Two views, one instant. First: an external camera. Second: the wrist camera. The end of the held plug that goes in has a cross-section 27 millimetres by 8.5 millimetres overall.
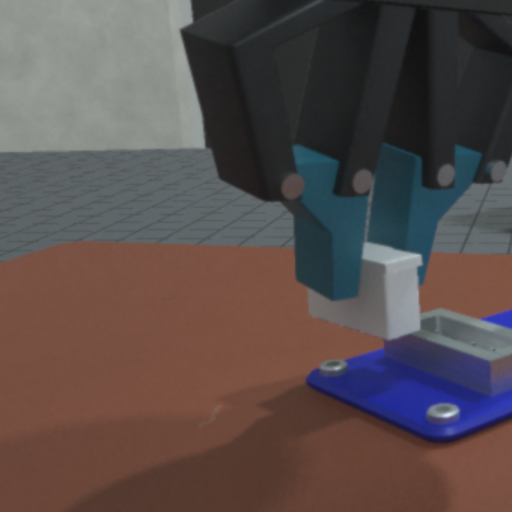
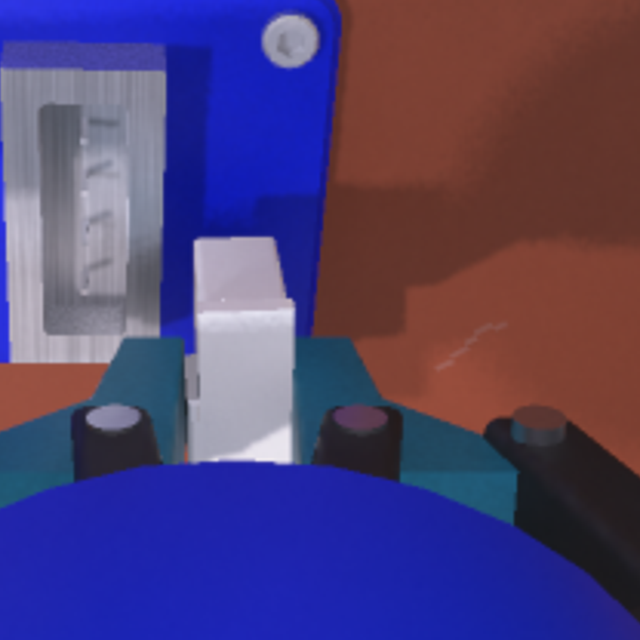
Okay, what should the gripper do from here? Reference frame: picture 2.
Turn the held plug 3° clockwise, as seen from its back end. Shift the held plug 15 mm left and 14 mm closer to the camera. Then guide it straight in.

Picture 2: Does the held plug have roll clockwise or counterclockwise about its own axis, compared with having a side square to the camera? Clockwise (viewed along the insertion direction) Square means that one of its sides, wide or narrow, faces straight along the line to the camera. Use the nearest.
clockwise
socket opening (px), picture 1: (463, 332)
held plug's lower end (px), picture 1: (363, 323)
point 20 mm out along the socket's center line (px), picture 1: (459, 238)
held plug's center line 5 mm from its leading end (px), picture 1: (361, 299)
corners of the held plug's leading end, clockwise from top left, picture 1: (307, 316), (340, 306), (422, 330), (388, 341)
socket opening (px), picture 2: (84, 225)
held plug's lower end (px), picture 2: (234, 345)
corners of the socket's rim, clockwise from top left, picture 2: (38, 103), (129, 105), (125, 336), (43, 335)
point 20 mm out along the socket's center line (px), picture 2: (80, 331)
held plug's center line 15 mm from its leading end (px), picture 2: (245, 429)
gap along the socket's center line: 3 mm
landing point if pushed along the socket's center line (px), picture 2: (232, 329)
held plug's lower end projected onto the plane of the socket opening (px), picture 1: (364, 337)
